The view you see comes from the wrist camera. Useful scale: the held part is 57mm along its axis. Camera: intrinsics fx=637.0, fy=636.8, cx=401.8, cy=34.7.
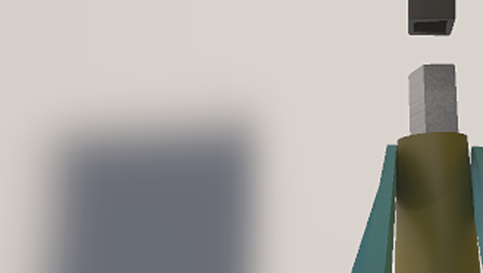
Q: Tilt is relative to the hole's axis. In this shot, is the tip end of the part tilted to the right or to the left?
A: It's tilted to the left.
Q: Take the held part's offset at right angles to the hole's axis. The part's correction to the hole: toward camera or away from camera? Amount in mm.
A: Toward camera, 5.8 mm.
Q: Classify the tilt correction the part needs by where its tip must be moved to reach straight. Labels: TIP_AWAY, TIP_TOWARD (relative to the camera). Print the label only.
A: TIP_TOWARD
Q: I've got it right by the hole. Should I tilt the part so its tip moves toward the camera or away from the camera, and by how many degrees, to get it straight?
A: Tip toward the camera, 6.4°
